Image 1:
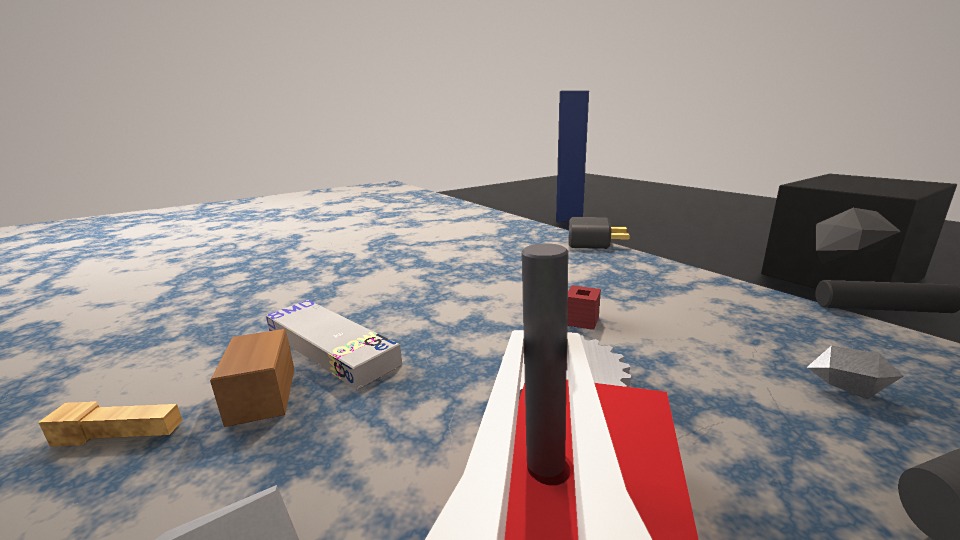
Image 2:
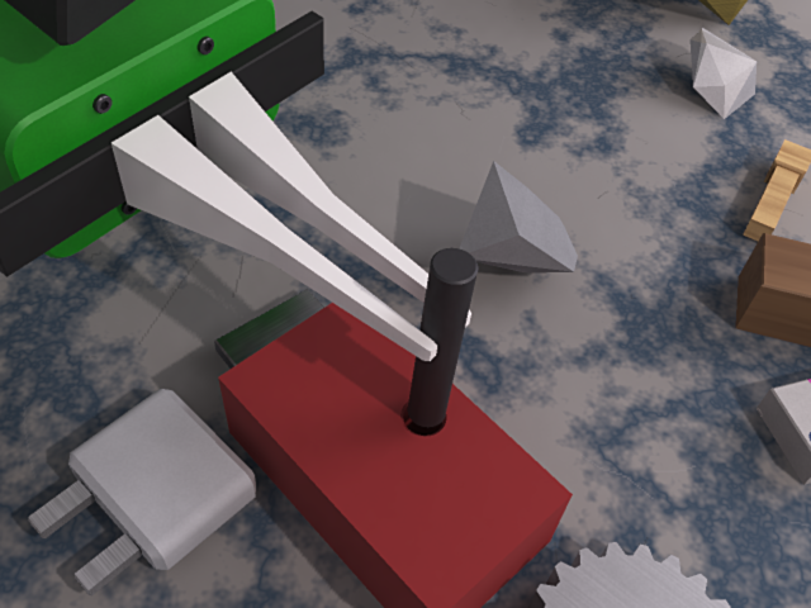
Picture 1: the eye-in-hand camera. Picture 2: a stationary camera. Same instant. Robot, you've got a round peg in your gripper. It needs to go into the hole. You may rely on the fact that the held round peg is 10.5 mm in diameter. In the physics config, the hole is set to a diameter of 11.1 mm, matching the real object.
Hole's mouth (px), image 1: (550, 466)
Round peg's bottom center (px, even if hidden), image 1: (545, 463)
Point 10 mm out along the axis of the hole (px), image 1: (550, 437)
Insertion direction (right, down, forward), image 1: [0.04, 0.94, 0.35]
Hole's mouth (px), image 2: (423, 416)
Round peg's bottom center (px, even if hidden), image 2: (426, 411)
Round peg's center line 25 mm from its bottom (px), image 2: (436, 359)
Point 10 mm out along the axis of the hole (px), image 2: (426, 397)
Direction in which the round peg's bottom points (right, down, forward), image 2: [-0.08, 0.62, 0.78]
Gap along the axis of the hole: 1 mm
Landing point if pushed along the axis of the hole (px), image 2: (426, 413)
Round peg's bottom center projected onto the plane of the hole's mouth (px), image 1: (545, 466)
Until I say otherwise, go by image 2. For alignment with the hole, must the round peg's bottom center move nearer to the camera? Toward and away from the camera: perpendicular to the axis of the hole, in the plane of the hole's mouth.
Yes
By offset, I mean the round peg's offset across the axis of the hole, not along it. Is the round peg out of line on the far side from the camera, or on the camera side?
On the far side from the camera, 1 mm.
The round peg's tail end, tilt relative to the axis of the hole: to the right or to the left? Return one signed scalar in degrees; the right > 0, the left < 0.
1
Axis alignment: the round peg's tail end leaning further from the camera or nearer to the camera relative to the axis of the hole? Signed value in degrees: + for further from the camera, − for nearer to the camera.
1
